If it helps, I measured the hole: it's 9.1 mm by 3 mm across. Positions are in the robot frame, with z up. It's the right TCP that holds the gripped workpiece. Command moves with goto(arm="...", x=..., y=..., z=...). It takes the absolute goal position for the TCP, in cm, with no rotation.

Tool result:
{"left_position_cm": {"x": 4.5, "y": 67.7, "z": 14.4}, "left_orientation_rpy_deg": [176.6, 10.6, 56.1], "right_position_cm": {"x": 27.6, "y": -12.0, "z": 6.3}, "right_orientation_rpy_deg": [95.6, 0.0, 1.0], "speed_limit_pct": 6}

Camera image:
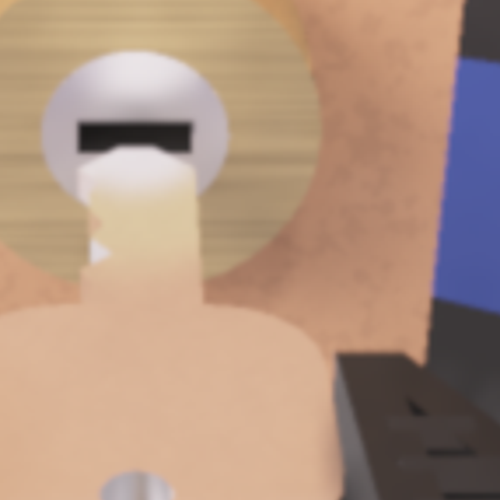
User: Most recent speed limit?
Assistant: 6%
